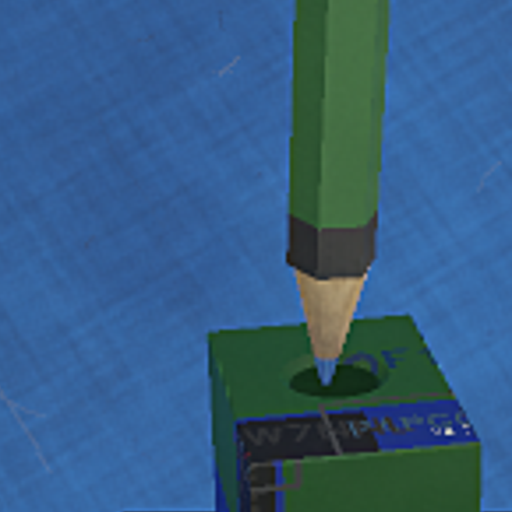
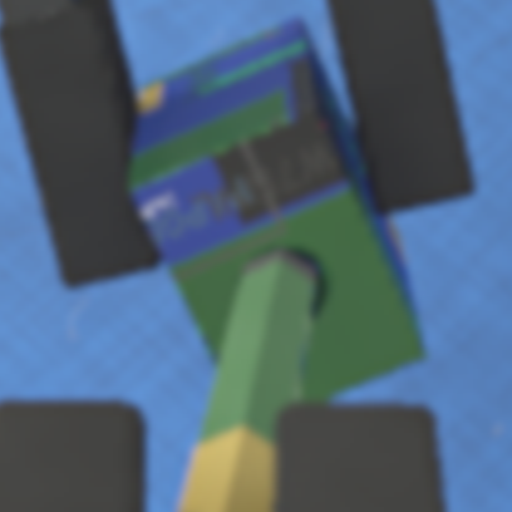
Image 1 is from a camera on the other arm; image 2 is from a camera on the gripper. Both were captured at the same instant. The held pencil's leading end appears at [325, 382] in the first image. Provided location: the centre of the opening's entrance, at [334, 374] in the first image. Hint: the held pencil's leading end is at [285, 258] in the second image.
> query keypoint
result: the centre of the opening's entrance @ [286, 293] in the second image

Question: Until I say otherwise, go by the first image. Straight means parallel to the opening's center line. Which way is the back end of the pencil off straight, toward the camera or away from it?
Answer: Toward the camera, by 4°.
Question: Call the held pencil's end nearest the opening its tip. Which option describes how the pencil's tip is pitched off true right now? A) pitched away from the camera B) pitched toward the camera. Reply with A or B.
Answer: A
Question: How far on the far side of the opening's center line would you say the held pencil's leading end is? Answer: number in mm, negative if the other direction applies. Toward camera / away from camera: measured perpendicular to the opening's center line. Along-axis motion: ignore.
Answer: -3.9
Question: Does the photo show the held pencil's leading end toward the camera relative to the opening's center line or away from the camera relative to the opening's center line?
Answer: toward
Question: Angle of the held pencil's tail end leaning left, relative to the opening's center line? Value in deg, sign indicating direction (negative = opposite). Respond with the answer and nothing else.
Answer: -3
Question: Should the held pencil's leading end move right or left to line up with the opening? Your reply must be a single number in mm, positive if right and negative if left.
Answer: 0.8
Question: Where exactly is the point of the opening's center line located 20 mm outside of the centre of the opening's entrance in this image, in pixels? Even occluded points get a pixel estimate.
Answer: [331, 169]
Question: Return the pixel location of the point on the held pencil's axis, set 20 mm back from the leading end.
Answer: [334, 180]
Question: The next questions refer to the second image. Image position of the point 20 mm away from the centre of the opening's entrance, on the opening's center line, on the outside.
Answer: [291, 355]
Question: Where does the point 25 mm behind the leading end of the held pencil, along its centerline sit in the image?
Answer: [272, 320]
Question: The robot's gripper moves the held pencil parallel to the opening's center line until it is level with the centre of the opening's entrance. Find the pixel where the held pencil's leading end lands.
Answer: [284, 256]
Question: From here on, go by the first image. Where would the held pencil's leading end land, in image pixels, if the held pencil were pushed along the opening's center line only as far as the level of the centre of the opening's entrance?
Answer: [325, 392]
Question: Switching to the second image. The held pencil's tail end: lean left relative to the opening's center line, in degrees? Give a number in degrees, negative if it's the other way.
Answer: 4
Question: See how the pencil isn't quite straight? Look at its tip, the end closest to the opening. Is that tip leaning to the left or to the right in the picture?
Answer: Right
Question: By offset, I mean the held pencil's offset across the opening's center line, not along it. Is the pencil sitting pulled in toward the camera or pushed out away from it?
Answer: Pulled in toward the camera, 4.0 mm.
